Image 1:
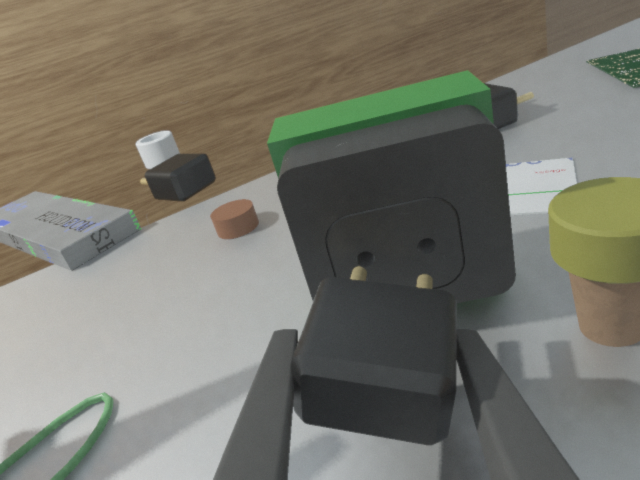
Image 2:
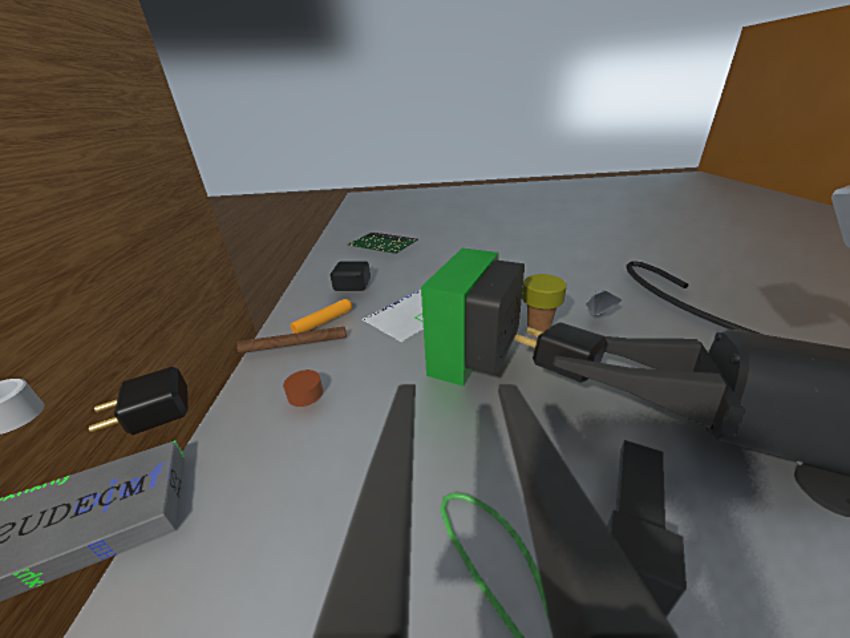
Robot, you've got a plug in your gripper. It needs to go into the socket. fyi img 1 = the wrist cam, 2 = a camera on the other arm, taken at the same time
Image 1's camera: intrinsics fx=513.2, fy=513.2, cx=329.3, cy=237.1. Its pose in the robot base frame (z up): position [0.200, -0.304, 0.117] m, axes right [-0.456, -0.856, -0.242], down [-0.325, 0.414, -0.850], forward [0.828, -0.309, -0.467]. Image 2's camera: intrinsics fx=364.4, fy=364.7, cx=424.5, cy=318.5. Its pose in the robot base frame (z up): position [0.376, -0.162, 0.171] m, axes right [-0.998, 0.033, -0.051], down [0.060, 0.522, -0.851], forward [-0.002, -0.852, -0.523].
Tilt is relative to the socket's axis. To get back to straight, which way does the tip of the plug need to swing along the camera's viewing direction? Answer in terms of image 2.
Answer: Toward the camera
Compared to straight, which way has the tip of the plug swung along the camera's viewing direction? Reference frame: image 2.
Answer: Away from the camera
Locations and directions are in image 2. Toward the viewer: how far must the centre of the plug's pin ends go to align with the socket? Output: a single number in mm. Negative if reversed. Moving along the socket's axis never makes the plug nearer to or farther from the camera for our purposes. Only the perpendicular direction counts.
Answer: -1.2
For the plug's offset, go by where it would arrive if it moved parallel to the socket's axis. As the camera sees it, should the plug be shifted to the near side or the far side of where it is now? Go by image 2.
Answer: the far side
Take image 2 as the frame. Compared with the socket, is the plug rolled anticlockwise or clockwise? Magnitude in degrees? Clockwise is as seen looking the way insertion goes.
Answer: Clockwise, 14.0°
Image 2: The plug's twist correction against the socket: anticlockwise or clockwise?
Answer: The twist correction is anticlockwise.
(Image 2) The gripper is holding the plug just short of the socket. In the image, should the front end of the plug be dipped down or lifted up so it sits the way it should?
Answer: down
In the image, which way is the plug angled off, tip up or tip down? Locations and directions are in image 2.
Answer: Tip up
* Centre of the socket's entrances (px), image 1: (395, 252)
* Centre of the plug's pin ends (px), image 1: (392, 275)
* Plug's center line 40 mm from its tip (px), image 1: (373, 378)
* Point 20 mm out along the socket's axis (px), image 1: (404, 290)
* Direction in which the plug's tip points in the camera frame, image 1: [0.21, -0.53, 0.82]
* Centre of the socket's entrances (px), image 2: (508, 326)
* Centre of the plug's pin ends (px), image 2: (521, 333)
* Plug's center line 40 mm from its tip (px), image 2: (582, 354)
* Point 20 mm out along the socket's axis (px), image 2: (538, 332)
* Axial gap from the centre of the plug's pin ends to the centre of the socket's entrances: 9.4 mm
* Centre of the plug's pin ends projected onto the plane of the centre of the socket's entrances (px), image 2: (507, 330)
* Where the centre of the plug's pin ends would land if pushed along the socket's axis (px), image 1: (388, 258)
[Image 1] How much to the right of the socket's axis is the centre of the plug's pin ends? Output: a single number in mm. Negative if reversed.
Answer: -2.5
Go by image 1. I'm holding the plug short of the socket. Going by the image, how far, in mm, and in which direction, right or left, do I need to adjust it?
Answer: 2.5 mm, right
